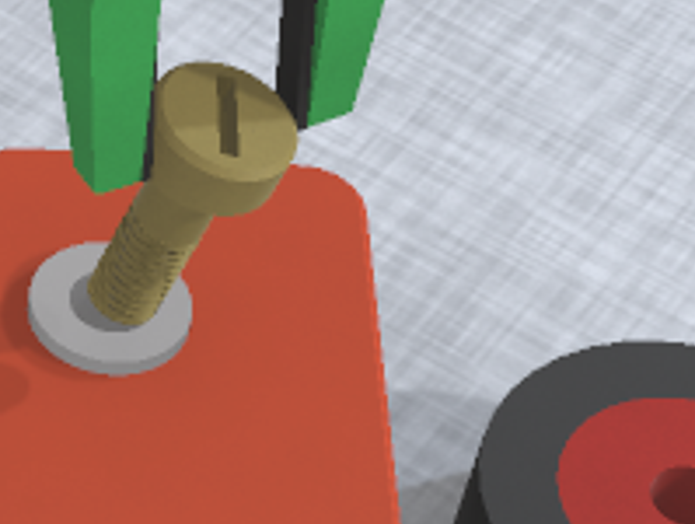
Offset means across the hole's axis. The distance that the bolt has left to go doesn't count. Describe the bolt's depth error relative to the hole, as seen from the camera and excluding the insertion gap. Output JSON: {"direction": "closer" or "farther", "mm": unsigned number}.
{"direction": "closer", "mm": 7}
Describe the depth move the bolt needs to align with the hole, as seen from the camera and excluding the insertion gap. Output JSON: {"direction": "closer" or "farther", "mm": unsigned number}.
{"direction": "farther", "mm": 7}
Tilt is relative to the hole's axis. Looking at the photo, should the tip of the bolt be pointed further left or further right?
It should be pointed further right.
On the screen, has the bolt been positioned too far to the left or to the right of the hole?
It has been positioned too far to the right.
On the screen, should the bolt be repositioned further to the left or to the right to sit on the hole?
It should be repositioned further to the left.
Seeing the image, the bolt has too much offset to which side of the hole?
The right
